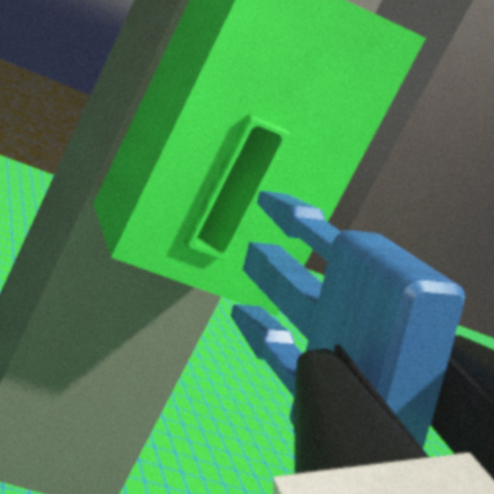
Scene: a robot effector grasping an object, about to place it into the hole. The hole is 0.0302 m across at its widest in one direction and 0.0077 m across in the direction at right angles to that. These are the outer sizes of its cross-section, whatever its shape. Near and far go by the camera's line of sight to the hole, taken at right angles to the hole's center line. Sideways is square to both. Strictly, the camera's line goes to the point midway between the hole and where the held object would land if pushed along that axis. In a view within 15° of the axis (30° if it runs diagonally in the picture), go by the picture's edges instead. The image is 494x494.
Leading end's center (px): (259, 256)
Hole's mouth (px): (238, 191)
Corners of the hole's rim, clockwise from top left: (254, 123), (284, 136), (223, 255), (193, 244)
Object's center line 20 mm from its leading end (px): (315, 310)
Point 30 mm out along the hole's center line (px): (298, 261)
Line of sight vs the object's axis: 36 degrees
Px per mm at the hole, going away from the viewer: 4.1
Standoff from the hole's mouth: 18.7 mm
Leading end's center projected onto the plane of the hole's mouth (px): (226, 213)
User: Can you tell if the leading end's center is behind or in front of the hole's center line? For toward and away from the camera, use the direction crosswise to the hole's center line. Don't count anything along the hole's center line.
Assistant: Behind
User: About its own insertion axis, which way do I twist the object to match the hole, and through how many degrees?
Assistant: Clockwise, through 13 degrees.
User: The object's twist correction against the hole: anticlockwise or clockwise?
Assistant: The twist correction is clockwise.
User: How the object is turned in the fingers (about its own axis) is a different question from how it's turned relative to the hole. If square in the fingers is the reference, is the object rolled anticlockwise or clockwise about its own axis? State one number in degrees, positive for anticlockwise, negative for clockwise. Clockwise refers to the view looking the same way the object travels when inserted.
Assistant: -13
